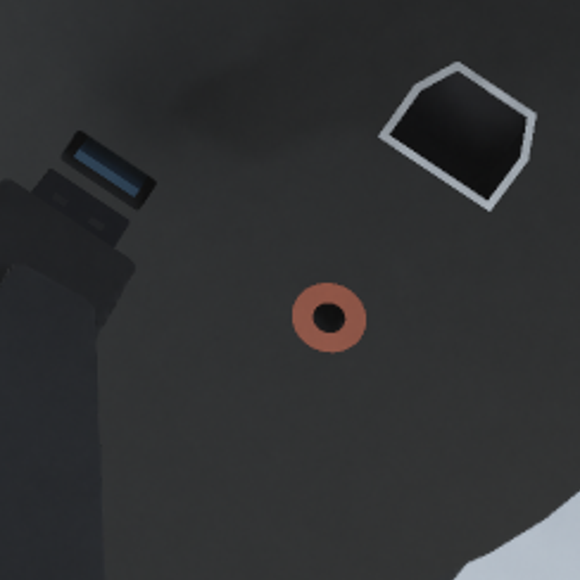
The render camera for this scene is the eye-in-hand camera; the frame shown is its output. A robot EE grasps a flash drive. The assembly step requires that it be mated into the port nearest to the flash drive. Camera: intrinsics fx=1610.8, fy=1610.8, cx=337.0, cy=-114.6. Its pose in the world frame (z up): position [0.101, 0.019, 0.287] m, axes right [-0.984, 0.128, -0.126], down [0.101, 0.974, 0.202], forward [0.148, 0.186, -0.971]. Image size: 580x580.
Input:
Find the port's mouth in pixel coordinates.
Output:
(108, 170)

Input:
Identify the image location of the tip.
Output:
(82, 207)

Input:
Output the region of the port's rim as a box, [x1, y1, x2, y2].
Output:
[58, 128, 158, 211]

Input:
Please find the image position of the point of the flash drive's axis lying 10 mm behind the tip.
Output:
(58, 241)

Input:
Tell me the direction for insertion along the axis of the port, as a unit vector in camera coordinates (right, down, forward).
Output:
[0.13, -0.20, 0.97]

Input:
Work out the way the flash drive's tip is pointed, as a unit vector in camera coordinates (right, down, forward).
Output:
[0.13, -0.20, 0.97]

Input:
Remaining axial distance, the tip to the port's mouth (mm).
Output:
12.2 mm

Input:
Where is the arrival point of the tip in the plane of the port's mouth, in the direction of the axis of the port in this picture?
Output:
(108, 170)

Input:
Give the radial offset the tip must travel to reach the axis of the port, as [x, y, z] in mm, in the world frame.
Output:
[-0.1, 0.0, 0.0]

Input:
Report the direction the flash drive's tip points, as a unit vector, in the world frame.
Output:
[0.00, 0.00, -1.00]

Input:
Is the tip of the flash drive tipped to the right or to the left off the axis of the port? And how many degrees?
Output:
0 deg

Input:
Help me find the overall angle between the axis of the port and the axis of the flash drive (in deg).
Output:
0 deg
